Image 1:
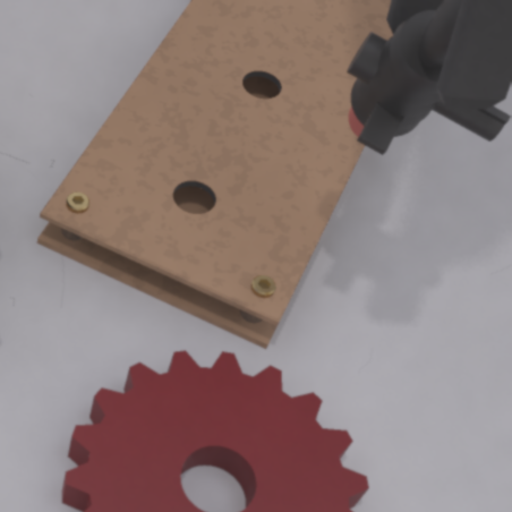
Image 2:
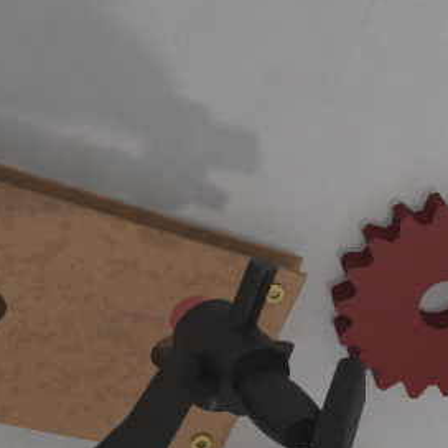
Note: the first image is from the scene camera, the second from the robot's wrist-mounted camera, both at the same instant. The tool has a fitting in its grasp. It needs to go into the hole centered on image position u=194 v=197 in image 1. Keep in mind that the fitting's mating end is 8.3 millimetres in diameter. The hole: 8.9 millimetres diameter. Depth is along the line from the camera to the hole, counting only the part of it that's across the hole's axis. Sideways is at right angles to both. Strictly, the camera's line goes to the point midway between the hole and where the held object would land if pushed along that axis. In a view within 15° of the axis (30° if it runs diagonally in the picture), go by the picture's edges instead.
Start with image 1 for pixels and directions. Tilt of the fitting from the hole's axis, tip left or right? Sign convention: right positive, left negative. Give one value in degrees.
-8

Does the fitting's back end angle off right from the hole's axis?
yes

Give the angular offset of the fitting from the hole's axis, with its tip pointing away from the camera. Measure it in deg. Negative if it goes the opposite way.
19

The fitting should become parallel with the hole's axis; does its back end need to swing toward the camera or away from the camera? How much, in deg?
away, 19°

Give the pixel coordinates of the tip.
(368,122)

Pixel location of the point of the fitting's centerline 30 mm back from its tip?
(447,36)

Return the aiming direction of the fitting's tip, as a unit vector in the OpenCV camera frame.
[-0.09, 0.21, 0.97]

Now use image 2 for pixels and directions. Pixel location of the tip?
(190,314)

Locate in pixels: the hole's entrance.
(173,353)

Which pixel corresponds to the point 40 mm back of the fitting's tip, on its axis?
(293,421)

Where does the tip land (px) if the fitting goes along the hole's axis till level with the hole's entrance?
(188,246)

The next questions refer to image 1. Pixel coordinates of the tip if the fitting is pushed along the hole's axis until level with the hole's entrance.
(320,225)

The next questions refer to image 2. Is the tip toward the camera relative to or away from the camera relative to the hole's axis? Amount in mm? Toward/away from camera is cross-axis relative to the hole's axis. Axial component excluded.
toward, 25.5 mm

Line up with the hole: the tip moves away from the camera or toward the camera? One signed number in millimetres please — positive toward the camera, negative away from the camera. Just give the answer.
-25.5
